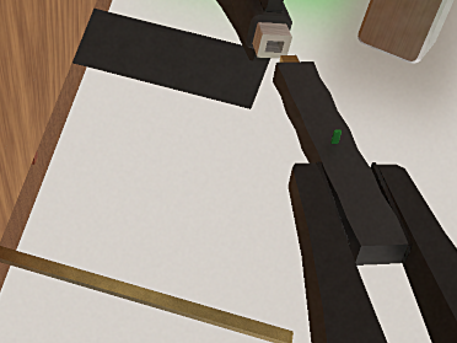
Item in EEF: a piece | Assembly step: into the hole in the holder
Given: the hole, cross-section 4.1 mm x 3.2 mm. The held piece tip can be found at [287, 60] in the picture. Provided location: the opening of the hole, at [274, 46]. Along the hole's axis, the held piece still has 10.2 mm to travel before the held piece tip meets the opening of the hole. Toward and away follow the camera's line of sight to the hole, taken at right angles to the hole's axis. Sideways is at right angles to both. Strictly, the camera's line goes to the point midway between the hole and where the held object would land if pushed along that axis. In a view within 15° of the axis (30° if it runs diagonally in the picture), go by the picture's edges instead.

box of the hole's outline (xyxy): [264, 40, 284, 52]
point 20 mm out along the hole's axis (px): [294, 95]
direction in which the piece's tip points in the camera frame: [-0.07, -0.63, 0.77]
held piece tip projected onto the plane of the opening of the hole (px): [277, 36]
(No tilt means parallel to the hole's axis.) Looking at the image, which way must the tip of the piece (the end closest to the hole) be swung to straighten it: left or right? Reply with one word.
right
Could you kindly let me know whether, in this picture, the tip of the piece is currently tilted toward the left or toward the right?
The tip is tilted toward the left.
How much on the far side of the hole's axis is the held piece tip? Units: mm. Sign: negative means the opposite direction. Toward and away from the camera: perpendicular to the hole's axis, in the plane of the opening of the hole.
-2.4
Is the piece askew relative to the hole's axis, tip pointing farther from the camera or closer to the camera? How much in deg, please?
closer, 1°
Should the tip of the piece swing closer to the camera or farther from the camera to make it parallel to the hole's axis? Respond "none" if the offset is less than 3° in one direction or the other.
none
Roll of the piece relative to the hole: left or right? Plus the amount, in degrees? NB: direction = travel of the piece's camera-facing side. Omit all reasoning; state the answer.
left, 4°
